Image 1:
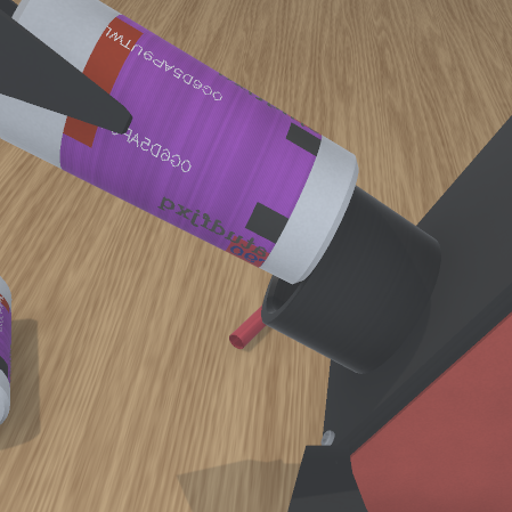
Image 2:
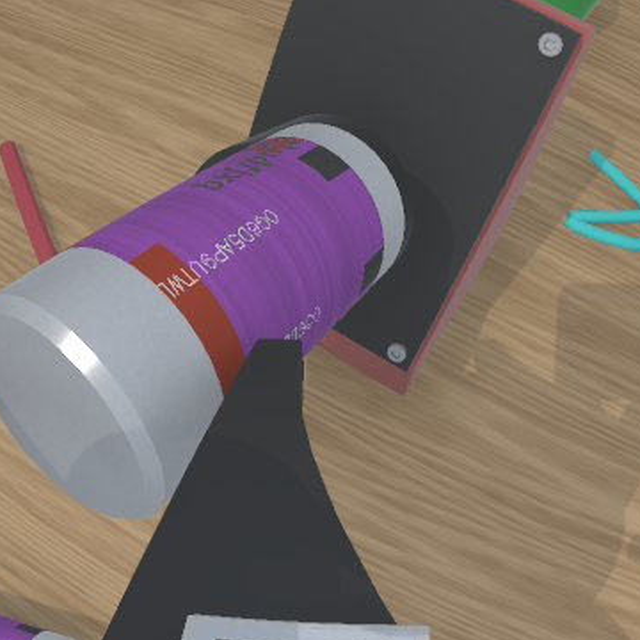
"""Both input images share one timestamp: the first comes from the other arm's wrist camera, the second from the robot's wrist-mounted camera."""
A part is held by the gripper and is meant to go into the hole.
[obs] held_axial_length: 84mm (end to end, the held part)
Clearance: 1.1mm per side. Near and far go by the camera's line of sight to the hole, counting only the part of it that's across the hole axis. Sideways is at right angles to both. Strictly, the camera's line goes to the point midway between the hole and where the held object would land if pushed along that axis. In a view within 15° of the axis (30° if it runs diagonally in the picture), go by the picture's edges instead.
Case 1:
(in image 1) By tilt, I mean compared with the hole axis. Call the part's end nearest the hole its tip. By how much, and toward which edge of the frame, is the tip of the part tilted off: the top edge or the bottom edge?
3.4° toward the top edge
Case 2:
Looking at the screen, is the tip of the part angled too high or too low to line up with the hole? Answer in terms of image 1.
Too high
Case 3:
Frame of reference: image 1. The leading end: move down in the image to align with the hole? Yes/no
Yes
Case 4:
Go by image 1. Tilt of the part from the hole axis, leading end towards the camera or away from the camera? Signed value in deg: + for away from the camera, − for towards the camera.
-3.4
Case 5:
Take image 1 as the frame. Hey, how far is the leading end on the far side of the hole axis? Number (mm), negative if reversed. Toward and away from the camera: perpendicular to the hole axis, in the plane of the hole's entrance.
-21.0
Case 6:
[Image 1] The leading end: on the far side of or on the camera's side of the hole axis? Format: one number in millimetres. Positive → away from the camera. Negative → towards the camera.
-21.0
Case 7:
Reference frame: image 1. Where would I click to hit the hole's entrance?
(301, 250)
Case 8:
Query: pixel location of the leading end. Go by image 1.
(327, 223)
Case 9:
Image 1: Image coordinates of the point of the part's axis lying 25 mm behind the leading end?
(247, 180)
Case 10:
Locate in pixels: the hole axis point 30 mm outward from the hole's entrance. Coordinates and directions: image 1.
(216, 199)
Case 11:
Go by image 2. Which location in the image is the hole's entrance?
(264, 246)
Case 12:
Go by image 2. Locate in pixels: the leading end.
(327, 205)
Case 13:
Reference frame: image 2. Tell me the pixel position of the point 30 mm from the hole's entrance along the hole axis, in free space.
(193, 296)
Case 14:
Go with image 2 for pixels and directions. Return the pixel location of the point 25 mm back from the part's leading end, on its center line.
(267, 250)
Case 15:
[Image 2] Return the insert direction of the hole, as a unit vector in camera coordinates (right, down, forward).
[0.35, -0.43, 0.83]
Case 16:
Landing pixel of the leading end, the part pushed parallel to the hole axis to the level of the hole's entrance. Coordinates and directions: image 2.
(330, 203)
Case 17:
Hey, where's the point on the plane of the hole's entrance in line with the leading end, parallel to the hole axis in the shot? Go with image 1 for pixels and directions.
(332, 226)
